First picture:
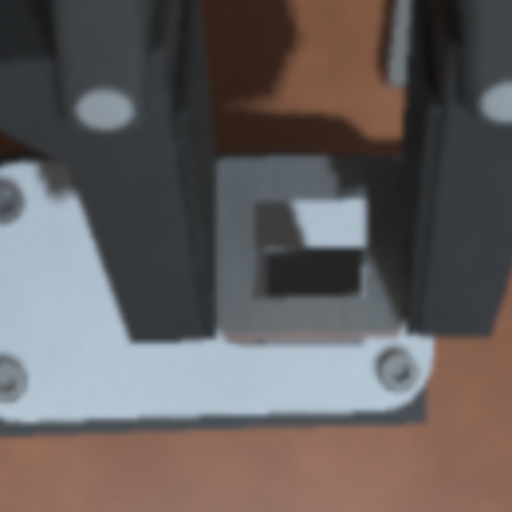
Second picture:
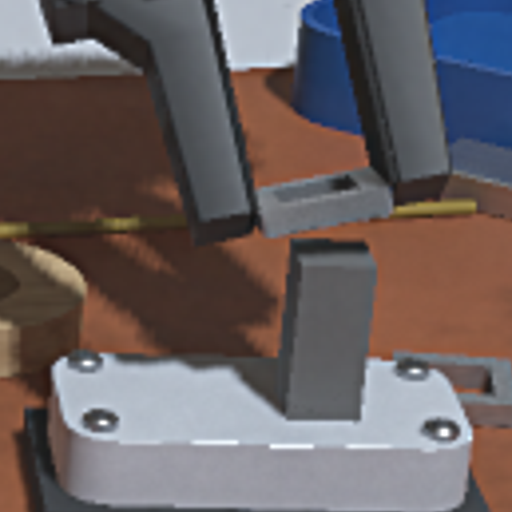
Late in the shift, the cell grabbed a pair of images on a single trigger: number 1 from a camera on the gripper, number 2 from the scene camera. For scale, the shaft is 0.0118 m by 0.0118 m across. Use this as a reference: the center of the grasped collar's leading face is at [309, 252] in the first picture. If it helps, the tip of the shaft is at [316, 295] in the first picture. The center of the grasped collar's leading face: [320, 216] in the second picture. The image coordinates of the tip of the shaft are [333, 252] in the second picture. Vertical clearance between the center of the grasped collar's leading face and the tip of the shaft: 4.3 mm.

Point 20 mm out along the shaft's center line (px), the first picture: [362, 290]
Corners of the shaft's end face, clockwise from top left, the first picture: [266, 245], [364, 246], [364, 345], [266, 346]
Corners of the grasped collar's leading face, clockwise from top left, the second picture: [248, 217], [374, 192], [395, 214], [264, 240]
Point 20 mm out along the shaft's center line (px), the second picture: [347, 133]
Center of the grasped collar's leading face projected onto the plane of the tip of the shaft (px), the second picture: [317, 241]
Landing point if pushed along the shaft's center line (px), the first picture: [300, 255]
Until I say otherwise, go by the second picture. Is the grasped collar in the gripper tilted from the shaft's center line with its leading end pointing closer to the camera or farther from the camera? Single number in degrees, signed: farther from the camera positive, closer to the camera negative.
-9
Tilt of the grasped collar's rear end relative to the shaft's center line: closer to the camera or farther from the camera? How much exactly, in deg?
Farther, 9°
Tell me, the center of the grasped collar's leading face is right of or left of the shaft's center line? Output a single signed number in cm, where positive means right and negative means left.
-0.27
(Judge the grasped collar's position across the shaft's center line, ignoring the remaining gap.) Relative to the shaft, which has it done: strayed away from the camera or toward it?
away
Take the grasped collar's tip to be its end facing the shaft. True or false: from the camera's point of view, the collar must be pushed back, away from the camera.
False
